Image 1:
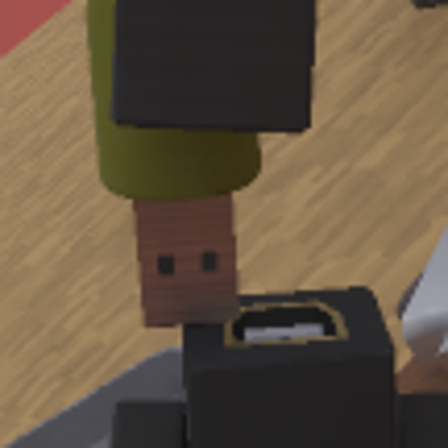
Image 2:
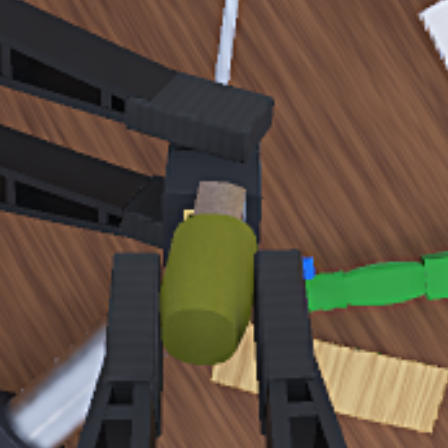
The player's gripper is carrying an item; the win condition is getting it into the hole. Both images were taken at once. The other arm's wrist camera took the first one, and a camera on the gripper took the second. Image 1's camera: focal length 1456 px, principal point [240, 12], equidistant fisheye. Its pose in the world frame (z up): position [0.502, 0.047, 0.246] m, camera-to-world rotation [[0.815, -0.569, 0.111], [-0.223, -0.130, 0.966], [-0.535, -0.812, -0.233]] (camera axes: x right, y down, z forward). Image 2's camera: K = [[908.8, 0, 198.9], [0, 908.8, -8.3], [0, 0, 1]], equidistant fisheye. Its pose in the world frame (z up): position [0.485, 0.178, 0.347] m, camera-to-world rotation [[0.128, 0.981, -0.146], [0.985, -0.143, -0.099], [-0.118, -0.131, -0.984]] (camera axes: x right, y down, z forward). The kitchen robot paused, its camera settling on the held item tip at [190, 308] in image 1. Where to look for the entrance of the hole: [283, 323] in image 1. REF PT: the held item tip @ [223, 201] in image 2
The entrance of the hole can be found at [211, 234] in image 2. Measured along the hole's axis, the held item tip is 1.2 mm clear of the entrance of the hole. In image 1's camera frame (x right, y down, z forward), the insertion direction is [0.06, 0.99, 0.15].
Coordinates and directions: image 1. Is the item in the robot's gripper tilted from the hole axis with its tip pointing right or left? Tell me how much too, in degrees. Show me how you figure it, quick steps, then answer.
Tip at [190, 308]
10 mm back along its center line: [182, 198]
If it were straight, that would be at [182, 195]
The difference has a component of 0.2 px right
At about 12.09 px/mm, that's 0.2 / 12.09 = 0.0 mm
Its rear end leans asin(0.0 / 10) = 0° that way
Answer: 0 deg

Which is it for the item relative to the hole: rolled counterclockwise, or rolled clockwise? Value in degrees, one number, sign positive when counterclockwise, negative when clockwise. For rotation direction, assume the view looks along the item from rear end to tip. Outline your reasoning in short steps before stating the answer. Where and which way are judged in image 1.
Across its tip, its midline runs from [143, 312] to [237, 304]
Matched to the hole, that would run from [143, 311] to [237, 305]
So it's rolled about 2° counterclockwise
Answer: 2

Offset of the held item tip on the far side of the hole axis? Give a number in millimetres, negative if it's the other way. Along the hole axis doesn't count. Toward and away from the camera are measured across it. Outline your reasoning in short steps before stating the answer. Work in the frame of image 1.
Image 1: tip at [190, 308], hole at [283, 323]
Image 2: tip at [223, 201], hole at [211, 234]
Let g be the gap along the axis, d the offset away from image 1's camera, and s the offset to the right in image 1
s ≈ -7.7 mm
In image 1 it looks 1.7 mm out along the axis: 0.94 g + 0.35 d + 0.01 s = 1.7
In image 2 it looks 1.7 mm across the axis (right is positive): 1.0 d = 1.7
Solving: g = 1.3 mm, d = 1.7 mm
Answer: 1.7

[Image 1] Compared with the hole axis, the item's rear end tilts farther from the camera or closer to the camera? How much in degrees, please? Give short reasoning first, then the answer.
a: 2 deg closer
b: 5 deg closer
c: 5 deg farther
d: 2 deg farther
If it were straight, the item would be seen about 70° from end-on
It's seen about 65° from end-on
Its rear end leans 70 - 65 = 5° closer to the camera, so its tip points farther from the camera
Answer: b
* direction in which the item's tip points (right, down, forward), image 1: [0.06, 0.97, 0.23]
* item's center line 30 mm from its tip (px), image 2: [201, 326]
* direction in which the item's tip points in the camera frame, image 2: [0.12, -0.37, 0.92]
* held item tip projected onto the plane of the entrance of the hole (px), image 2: [223, 197]
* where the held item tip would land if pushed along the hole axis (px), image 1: [191, 322]
